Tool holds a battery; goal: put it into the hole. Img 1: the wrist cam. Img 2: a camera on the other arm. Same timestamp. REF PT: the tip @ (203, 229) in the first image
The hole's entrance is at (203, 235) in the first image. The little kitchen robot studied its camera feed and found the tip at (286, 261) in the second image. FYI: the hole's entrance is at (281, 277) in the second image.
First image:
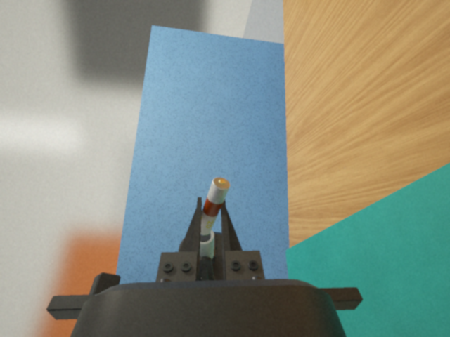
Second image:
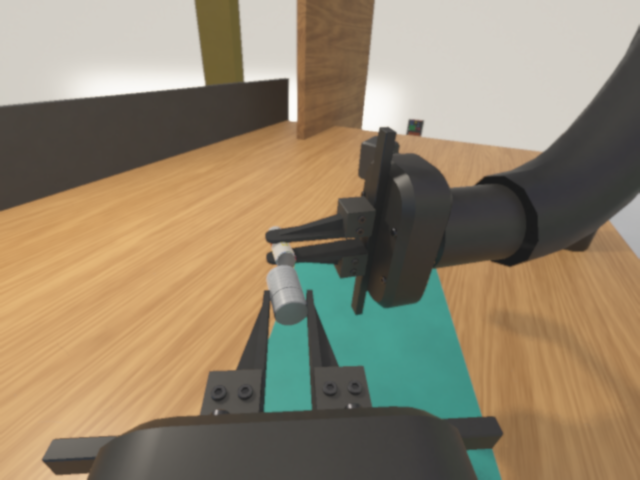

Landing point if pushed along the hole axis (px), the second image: (290, 276)
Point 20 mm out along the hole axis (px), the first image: (203, 216)
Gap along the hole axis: 12.1 mm
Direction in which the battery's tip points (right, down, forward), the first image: [-0.29, 0.76, 0.58]
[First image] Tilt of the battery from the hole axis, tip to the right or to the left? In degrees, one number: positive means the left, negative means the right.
15
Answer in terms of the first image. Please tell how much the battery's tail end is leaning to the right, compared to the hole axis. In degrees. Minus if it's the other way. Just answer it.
15
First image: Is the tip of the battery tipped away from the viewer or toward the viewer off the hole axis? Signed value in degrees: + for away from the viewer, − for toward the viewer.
2
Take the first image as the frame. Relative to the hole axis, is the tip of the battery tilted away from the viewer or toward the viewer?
Away
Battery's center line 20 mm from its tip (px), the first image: (210, 210)
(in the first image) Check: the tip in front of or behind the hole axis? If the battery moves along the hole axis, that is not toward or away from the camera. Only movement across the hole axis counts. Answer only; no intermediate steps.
In front
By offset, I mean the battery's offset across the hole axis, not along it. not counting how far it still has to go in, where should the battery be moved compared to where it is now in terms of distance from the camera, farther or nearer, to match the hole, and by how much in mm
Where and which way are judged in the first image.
farther, 4.5 mm
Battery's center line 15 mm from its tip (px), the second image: (282, 250)
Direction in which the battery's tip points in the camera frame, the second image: [0.25, 0.34, -0.91]
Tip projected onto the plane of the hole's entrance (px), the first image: (203, 240)
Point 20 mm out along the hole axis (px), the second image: (275, 253)
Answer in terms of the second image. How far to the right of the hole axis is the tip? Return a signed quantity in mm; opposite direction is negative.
4.3
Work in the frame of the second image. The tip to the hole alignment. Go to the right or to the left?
Left
